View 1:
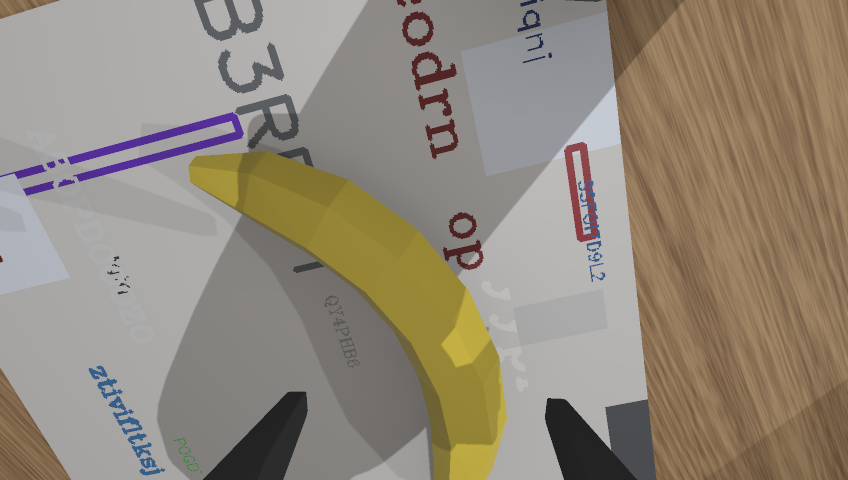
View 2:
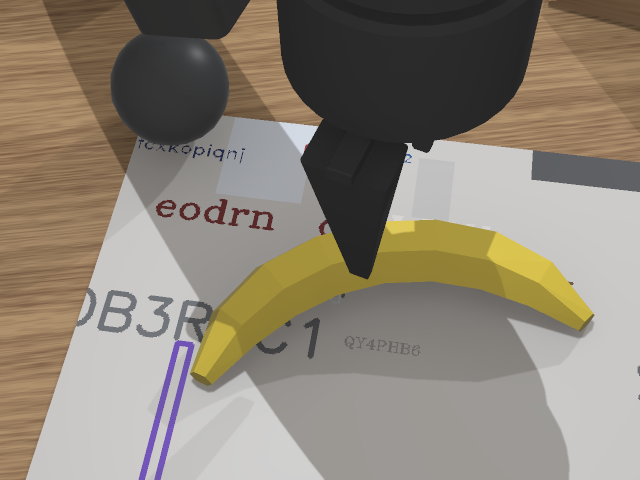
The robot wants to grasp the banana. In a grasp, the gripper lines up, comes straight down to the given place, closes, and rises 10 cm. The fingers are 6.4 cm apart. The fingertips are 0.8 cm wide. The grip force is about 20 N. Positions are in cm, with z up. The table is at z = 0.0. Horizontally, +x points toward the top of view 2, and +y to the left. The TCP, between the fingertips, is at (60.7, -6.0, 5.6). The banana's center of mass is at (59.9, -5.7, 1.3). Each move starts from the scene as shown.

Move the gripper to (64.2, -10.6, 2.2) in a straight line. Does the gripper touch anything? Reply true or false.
true

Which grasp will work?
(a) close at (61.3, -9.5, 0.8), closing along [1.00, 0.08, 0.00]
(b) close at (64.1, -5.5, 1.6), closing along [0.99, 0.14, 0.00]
(a)

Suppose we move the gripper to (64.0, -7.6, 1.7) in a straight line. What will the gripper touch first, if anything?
The banana
